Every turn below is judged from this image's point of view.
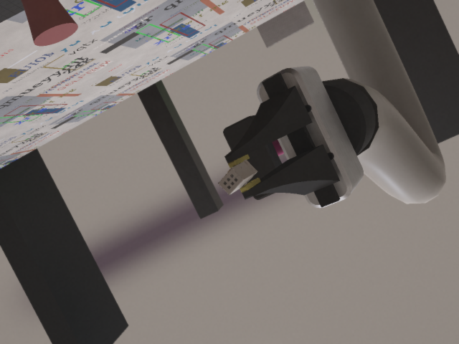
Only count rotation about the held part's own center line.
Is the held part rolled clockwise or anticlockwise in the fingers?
anticlockwise
